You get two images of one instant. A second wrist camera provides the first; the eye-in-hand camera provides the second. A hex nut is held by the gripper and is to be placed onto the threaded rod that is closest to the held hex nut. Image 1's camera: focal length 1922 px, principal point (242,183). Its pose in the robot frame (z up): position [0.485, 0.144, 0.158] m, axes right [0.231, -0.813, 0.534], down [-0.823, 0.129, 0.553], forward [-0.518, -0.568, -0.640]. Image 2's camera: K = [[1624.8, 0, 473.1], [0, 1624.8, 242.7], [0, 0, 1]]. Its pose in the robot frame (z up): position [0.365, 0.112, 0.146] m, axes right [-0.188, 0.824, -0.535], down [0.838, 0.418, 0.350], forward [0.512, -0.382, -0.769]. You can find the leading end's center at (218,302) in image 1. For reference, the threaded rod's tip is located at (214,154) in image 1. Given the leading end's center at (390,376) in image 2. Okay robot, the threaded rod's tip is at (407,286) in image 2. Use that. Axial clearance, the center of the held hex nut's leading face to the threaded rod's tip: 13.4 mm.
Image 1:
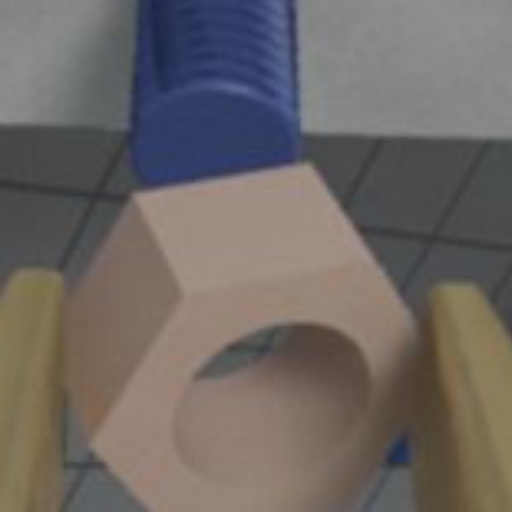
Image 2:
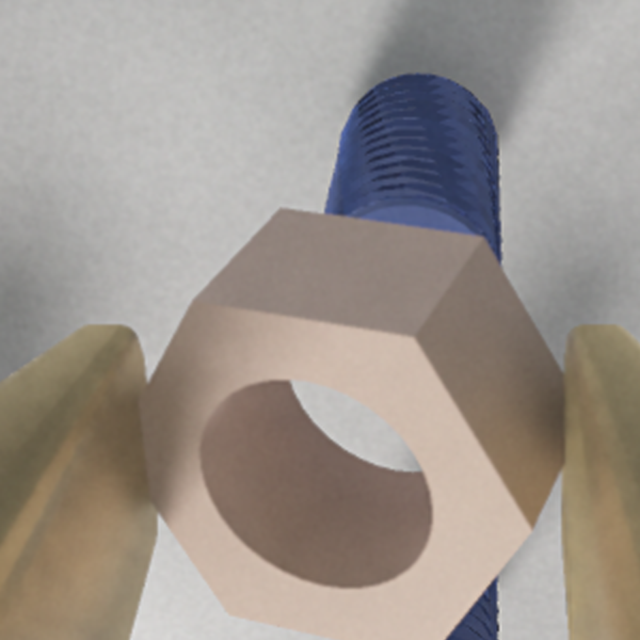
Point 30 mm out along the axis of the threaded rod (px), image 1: (208,493)
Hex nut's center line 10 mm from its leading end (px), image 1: (271,404)
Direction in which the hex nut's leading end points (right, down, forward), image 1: [-0.32, -0.55, 0.77]
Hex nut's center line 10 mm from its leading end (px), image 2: (315,485)
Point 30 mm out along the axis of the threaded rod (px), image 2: (382,578)
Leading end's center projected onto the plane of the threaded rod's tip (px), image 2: (400,271)
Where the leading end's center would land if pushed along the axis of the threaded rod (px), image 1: (220,167)
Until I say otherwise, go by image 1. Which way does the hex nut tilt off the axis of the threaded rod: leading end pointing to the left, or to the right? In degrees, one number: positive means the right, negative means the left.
-19
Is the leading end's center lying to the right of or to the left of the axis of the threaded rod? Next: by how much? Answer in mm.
0.4 mm right
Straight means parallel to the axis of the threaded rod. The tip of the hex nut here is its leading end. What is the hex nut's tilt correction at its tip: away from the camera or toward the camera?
The tip needs 4° toward the camera.
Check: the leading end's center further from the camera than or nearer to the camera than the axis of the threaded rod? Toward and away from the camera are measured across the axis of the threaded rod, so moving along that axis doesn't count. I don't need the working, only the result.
Further
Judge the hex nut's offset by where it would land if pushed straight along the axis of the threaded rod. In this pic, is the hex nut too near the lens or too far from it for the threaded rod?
Too far
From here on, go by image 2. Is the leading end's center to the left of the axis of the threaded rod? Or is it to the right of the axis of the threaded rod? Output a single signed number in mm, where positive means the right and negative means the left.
-0.5
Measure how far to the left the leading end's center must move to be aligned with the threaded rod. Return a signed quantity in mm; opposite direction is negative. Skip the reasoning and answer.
-0.5
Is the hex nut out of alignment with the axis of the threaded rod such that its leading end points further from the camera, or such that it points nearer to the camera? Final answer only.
Nearer
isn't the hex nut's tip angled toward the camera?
yes
